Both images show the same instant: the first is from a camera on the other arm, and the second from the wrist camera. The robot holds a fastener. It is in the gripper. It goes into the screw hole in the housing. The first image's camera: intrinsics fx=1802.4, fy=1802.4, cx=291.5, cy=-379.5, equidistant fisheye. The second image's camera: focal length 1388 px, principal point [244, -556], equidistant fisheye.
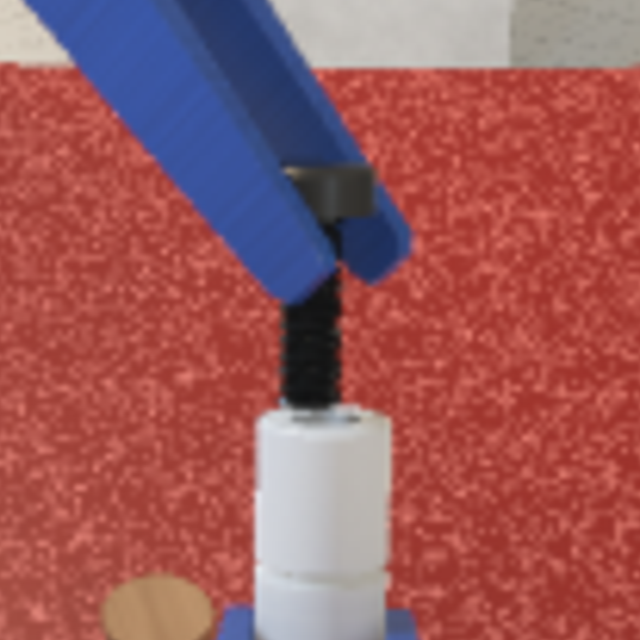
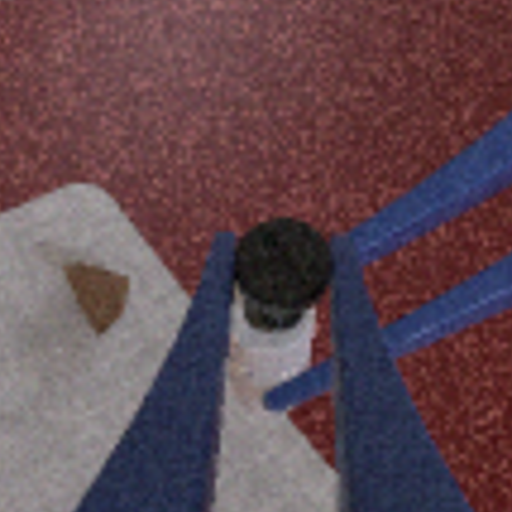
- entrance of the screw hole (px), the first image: [325, 418]
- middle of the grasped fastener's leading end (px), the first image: [309, 403]
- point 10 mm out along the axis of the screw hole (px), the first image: [327, 312]
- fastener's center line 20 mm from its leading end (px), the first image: [313, 188]
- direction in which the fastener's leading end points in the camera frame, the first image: [-0.02, 0.98, -0.22]
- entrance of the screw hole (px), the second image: [267, 309]
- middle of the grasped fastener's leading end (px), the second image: [281, 310]
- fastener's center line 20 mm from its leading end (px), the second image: [282, 266]
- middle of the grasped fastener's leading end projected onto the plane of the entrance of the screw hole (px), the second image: [281, 313]
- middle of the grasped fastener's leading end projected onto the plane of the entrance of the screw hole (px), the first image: [309, 421]
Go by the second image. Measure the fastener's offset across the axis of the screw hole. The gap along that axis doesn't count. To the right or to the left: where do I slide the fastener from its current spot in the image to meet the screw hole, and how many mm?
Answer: To the left, 1.8 mm
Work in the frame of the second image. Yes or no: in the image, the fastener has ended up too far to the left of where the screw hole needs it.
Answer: No
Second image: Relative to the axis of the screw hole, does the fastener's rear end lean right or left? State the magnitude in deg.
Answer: 0°
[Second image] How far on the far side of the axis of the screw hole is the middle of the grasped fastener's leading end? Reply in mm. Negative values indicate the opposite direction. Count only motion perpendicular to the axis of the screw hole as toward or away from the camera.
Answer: -0.6
